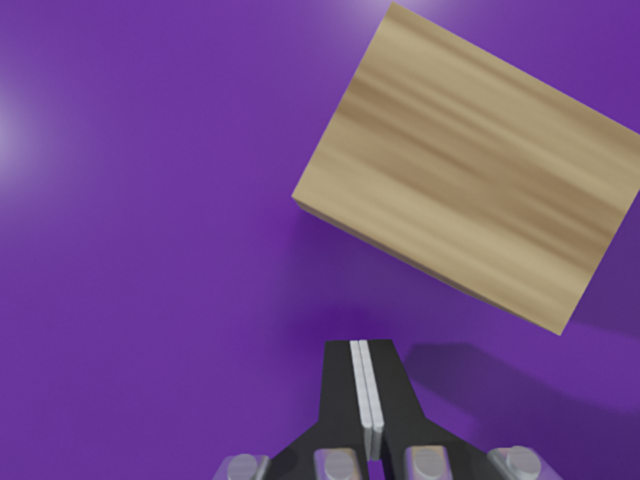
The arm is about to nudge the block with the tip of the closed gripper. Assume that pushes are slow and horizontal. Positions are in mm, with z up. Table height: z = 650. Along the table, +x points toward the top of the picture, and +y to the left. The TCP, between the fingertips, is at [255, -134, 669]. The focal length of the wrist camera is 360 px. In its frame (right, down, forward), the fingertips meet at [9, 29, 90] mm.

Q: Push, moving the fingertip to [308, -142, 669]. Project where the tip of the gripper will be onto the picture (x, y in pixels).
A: [390, 142]

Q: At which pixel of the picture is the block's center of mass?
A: [437, 185]

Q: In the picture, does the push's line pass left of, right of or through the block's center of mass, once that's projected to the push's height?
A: Left of it

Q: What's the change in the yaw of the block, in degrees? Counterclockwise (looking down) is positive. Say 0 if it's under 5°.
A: -28

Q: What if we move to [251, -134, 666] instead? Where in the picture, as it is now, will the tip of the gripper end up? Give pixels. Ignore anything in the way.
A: [356, 368]

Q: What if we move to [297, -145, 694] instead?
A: [437, 174]

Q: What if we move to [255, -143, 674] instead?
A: [398, 365]
